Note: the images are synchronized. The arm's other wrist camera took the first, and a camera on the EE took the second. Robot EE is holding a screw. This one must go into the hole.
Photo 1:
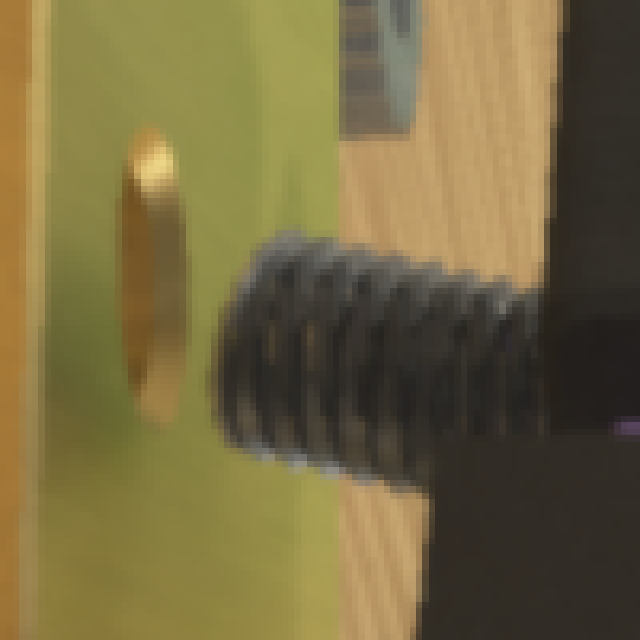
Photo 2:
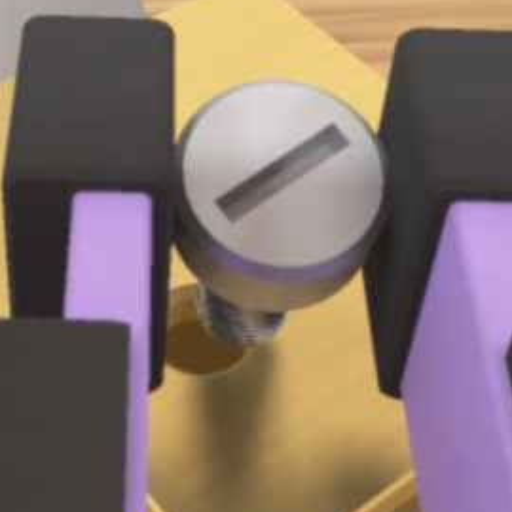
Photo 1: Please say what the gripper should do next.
Swing the screw's rear end 14 degrees up in the image and 14 degrees away from the camera, pivoting on its tip. Move the screw 2.2 mm up in the image and 2.3 mm toward the camera. Then guide it straight in.
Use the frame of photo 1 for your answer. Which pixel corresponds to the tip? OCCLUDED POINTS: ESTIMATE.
x=260, y=340
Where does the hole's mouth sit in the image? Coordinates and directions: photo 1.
x=154, y=279
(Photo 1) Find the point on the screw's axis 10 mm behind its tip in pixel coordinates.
x=534, y=404
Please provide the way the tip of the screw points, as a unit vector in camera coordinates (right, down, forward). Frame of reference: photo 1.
[-0.95, -0.21, 0.24]
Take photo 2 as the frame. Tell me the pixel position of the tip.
x=240, y=305
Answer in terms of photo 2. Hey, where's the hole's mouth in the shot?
x=202, y=328
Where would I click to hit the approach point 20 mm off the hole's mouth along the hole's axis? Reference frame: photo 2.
x=217, y=168
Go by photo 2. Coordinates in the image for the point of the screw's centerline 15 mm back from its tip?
x=261, y=241
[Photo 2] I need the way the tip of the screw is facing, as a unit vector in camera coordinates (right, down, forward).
[-0.08, 0.48, 0.87]
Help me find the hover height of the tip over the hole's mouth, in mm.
3.0
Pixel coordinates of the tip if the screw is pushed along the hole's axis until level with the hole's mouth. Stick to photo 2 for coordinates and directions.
x=238, y=326
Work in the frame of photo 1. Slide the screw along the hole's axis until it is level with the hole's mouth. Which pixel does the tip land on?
x=172, y=343
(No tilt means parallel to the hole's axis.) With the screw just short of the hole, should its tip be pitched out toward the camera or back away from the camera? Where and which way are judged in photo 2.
Out toward the camera
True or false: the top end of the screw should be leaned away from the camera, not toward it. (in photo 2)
True
